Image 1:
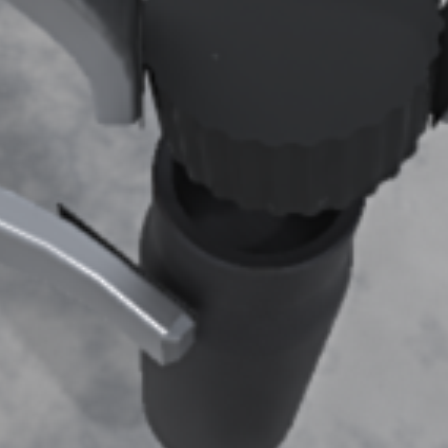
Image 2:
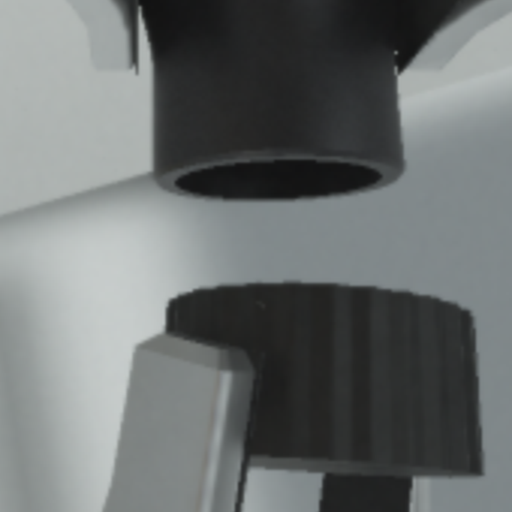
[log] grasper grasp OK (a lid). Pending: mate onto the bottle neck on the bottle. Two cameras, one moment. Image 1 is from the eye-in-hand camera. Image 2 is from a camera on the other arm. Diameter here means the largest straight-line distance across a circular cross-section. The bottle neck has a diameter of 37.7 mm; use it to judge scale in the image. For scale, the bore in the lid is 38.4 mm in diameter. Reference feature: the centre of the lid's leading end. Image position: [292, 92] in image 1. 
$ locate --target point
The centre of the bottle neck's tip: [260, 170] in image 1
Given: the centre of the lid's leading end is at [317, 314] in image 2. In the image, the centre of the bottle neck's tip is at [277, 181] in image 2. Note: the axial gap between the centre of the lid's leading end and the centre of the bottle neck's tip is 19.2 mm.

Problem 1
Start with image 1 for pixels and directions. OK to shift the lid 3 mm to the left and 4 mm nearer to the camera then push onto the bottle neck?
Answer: Not yet. Tilt the lid's back end 7.8° to the right, pivoting on its leading end. Then make that move, and slide it straight on.
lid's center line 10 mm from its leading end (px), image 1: [290, 55]
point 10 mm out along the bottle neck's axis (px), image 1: [266, 141]
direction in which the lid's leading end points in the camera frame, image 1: [0.08, 0.57, 0.82]
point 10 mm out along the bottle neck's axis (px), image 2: [280, 249]
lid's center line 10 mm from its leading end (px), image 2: [316, 388]
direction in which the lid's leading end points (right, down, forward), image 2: [0.06, -0.89, 0.44]
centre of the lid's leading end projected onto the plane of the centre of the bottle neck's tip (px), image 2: [310, 181]
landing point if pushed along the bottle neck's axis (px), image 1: [279, 153]
